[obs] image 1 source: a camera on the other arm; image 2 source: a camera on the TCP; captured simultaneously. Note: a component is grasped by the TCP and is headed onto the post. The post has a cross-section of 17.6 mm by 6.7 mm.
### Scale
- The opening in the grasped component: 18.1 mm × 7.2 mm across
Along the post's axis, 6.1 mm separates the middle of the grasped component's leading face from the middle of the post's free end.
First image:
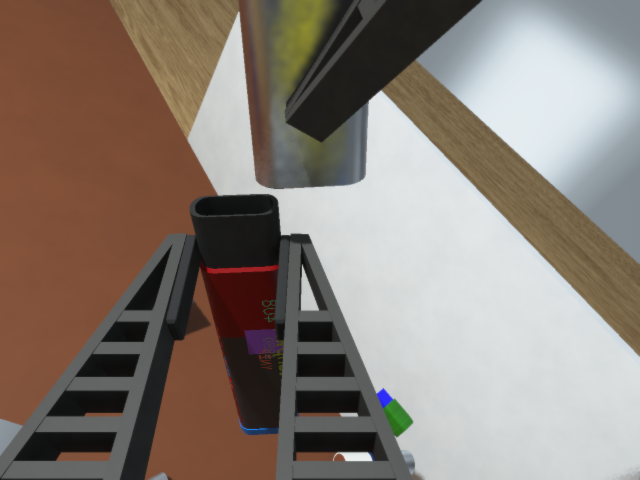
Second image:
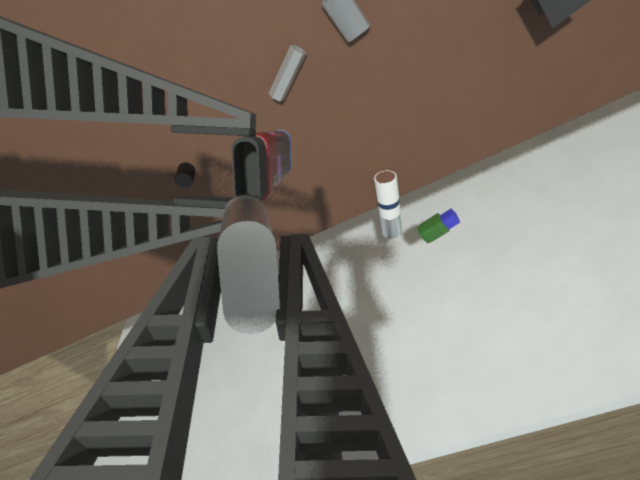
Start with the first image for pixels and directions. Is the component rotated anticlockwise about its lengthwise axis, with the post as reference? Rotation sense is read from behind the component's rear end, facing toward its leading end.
Yes
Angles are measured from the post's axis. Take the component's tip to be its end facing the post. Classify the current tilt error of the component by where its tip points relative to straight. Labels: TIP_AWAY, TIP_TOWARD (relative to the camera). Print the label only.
TIP_TOWARD
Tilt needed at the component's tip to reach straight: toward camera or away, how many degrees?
Away, 10°
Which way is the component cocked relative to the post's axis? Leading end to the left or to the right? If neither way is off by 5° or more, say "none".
none
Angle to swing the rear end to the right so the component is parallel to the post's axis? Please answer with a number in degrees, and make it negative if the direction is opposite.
-1
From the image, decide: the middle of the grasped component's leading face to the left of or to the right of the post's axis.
Right
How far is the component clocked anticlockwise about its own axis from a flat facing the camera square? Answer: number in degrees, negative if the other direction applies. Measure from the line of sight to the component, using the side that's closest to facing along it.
3
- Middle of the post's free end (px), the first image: (234, 205)
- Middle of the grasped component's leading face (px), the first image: (310, 175)
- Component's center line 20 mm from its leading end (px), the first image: (307, 68)
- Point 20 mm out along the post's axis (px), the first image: (219, 114)
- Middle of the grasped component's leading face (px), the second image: (246, 238)
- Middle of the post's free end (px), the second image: (246, 172)
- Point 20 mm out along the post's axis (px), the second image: (230, 181)
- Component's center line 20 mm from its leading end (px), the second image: (248, 259)
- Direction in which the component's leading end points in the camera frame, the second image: [-0.16, -0.23, 0.96]
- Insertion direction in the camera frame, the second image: [0.02, -0.23, 0.97]
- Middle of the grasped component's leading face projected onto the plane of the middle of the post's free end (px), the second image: (250, 232)
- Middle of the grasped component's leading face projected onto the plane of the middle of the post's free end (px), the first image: (311, 200)
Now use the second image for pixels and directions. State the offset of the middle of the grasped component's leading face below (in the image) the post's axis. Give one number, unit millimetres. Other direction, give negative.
15
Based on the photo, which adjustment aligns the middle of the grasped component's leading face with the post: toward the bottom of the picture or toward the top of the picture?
Up
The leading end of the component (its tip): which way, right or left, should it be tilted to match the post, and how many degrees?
Right, 10°
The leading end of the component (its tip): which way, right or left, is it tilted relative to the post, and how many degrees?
Left, 10°
